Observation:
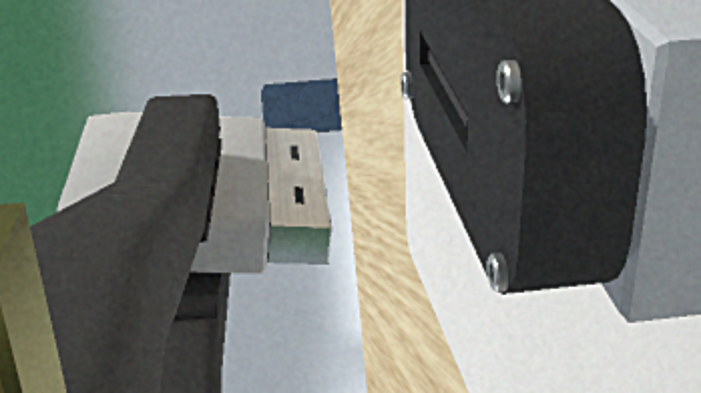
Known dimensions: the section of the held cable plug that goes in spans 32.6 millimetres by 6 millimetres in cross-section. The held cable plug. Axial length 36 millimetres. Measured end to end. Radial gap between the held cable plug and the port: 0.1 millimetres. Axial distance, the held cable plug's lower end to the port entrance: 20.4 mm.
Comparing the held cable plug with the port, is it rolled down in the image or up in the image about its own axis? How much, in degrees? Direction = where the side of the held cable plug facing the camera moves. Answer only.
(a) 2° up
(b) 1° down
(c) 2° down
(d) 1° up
a

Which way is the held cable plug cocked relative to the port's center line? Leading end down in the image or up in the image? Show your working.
Leading end at (322, 191)
30 mm back along its center line: (120, 183)
If it were straight, that would be at (121, 211)
The difference has a component of 27.8 px up in the image
At about 6.75 px/mm, that's 27.8 / 6.75 = 4.1 mm
Its tail end leans asin(4.1 / 30) = 8° that way, so its leading end points down in the image
Final answer: Down

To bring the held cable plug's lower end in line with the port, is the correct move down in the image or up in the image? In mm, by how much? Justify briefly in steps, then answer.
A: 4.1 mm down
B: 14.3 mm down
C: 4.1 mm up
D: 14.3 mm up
Leading end at (322, 191), port at (441, 87)
Gap along the axis ≈ 20.4 mm
Pushed straight in, it lands at (453, 178)
Its miss has a component of 92.4 px down in the image
Scale that way ≈ 6.45 px/mm
Offset = 92.4 / 6.45 = 14.3 mm
Final answer: D

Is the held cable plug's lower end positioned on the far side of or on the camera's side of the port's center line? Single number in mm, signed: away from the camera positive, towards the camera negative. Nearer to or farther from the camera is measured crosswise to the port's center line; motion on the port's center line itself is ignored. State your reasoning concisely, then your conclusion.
Leading end at (322, 191), port at (441, 87)
Gap along the axis ≈ 20.4 mm
Pushed straight in, it lands at (453, 178)
Its miss has a component of 3.9 px towards the camera
Scale that way ≈ 1.4 px/mm
Offset = 3.9 / 1.4 = 2.8 mm
Final answer: -2.8
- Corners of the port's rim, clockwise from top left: (420, 30), (468, 114), (467, 153), (419, 64)
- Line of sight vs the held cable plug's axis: 84°
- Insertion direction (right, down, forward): [0.99, -0.10, 0.12]
